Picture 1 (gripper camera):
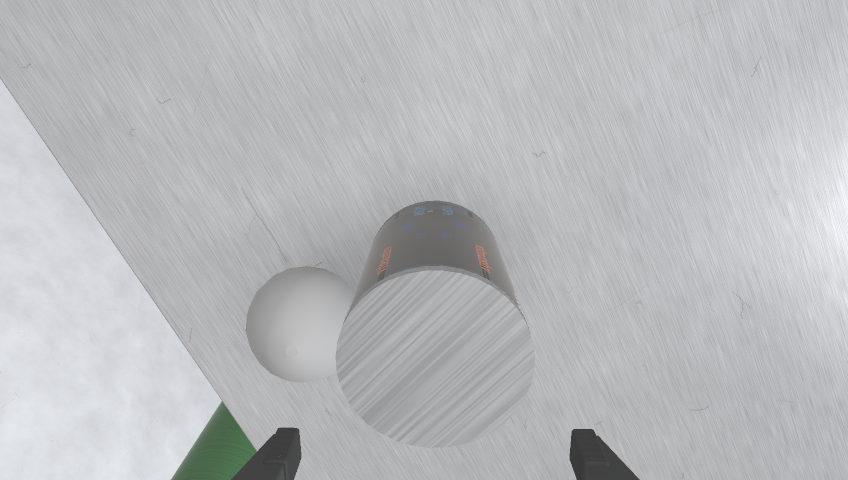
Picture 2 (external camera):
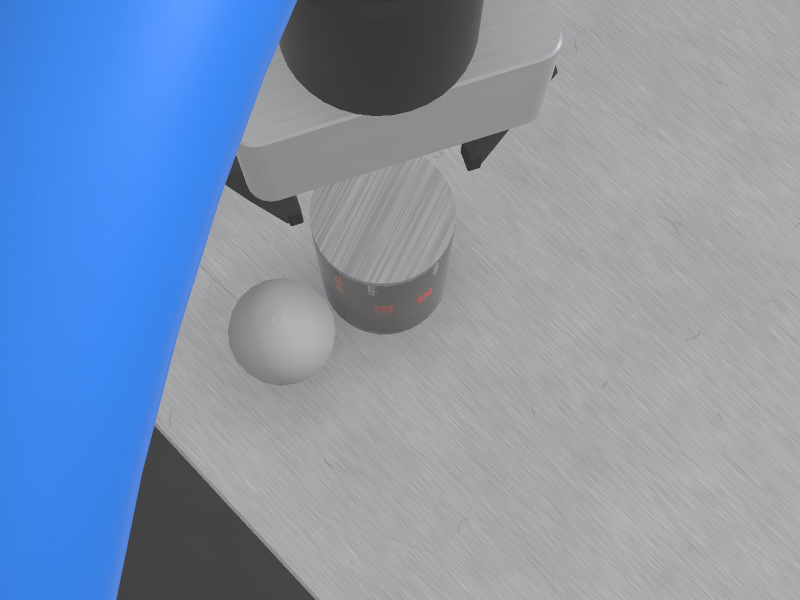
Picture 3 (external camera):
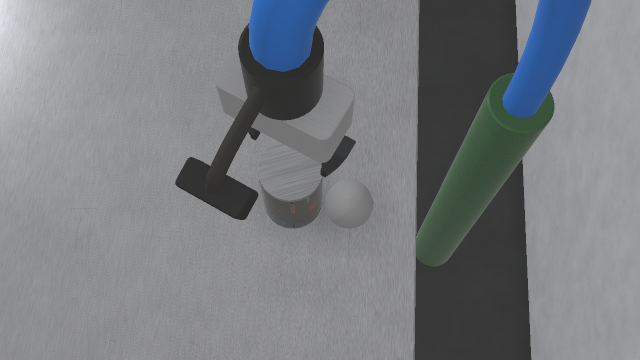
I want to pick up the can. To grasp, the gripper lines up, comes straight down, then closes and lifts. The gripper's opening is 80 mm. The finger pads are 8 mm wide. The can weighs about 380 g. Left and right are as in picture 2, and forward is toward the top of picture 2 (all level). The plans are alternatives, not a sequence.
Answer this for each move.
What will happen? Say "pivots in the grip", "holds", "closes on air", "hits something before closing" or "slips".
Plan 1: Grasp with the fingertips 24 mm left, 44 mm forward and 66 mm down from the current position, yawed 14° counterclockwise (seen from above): closes on air
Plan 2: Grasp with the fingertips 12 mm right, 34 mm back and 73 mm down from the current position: slips
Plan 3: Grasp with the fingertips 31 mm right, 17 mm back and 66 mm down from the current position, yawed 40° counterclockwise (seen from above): slips
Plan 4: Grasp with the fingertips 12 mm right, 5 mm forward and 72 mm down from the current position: hits something before closing
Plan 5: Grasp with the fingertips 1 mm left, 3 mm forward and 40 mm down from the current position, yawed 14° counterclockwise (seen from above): closes on air
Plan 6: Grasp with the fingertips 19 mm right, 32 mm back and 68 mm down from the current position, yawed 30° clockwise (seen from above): hits something before closing
